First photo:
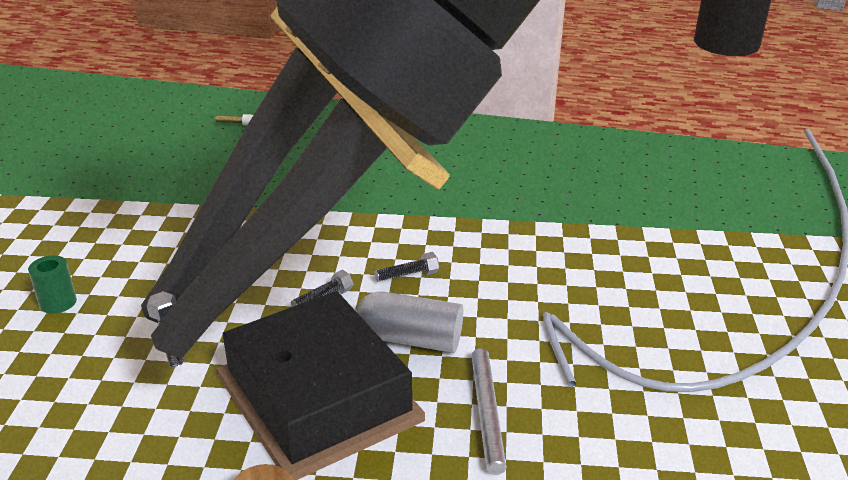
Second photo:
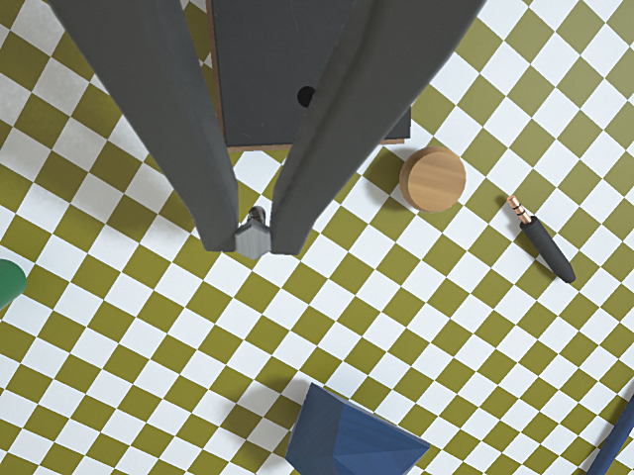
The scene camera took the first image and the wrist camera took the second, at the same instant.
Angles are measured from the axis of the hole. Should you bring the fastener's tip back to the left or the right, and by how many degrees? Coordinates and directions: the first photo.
The left, 2°
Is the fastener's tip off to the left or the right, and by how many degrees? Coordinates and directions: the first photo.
The right, 2°
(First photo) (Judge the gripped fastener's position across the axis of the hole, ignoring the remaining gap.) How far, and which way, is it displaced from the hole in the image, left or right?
41 mm left
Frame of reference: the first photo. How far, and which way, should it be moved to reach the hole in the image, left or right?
41 mm right
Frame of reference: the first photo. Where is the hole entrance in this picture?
[283, 356]
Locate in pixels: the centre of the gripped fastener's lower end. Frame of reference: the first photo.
[176, 362]
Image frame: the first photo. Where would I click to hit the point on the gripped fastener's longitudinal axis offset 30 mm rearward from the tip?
[161, 301]
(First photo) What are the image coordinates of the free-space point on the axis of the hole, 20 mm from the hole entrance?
[279, 316]
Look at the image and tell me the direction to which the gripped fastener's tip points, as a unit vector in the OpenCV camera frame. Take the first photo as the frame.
[0.03, 0.82, 0.57]
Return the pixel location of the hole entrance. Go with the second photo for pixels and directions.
[307, 96]
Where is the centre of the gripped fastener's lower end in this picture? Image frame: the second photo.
[257, 213]
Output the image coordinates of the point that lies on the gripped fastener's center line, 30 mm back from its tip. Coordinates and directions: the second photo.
[253, 241]
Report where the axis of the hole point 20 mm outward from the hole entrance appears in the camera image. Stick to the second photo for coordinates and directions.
[313, 96]
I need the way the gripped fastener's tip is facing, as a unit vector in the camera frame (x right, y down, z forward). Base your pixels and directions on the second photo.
[-0.09, -0.32, 0.94]
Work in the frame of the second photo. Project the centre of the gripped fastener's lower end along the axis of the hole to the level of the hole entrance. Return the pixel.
[257, 213]
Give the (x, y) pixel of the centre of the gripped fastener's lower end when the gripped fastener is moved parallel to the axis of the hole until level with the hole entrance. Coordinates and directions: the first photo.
[176, 363]
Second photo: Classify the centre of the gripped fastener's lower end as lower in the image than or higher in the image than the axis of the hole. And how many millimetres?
lower, 38 mm
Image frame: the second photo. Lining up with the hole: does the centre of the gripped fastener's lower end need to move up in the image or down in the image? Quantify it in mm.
up, 38 mm
